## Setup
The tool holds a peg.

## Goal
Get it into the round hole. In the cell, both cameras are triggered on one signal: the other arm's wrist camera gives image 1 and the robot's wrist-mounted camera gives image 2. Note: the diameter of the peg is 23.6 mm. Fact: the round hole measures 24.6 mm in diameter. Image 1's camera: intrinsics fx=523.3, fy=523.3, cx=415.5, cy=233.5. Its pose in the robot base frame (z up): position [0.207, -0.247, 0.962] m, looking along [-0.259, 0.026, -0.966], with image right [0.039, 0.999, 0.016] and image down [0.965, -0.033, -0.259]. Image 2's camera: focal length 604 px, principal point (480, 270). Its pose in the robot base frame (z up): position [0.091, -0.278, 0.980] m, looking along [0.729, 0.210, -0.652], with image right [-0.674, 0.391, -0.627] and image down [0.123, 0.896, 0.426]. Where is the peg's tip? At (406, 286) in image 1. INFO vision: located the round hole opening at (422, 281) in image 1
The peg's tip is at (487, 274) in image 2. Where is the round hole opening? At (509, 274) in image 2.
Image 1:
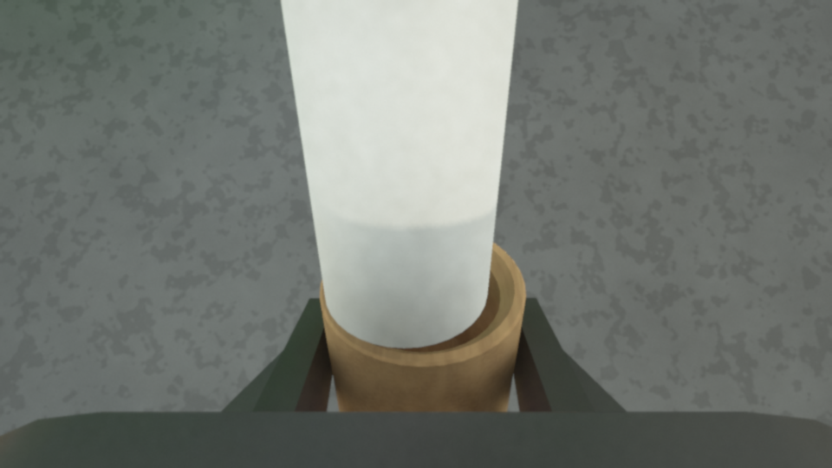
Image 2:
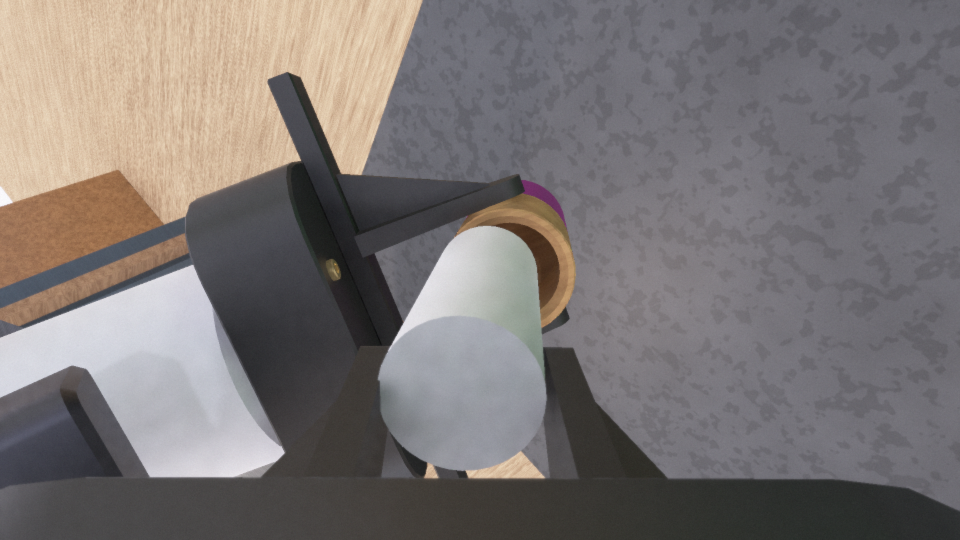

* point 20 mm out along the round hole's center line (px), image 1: (422, 171)
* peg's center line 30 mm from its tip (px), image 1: (401, 87)
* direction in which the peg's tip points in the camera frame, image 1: [0.01, 0.80, 0.60]
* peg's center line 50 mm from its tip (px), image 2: (468, 360)
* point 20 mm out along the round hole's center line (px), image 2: (504, 300)
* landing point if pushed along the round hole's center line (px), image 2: (488, 271)
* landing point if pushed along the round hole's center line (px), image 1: (406, 302)

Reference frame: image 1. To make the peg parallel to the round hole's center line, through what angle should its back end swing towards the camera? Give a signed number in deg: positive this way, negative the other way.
1

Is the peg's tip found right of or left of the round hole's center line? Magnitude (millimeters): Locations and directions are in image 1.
left, 2 mm

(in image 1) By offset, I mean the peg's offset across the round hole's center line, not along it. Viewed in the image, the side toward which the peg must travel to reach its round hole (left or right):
Right

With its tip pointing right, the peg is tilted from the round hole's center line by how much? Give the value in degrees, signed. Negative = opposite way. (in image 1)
0

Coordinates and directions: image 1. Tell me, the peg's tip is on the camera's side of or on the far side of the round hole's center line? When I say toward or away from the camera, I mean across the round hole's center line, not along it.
camera's side

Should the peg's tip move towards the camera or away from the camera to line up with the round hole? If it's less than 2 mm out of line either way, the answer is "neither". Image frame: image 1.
away
